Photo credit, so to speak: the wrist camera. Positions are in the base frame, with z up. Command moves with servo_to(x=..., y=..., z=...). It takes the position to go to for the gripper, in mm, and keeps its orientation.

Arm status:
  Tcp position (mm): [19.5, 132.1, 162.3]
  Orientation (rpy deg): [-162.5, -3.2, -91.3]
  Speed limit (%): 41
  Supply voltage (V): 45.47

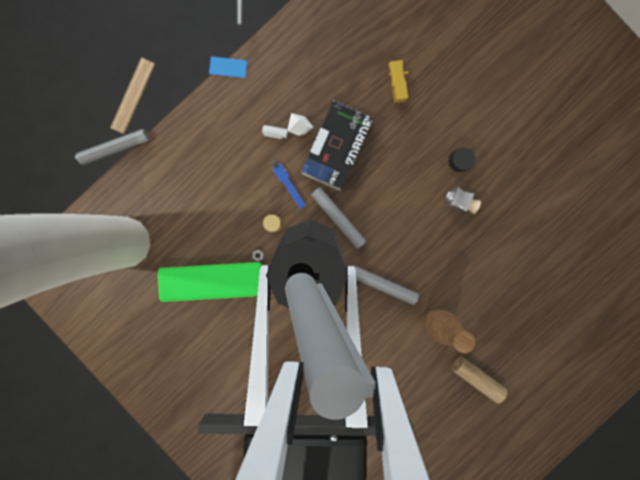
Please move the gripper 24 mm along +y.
servo_to(x=19.5, y=156.1, z=162.3)

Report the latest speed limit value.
41%
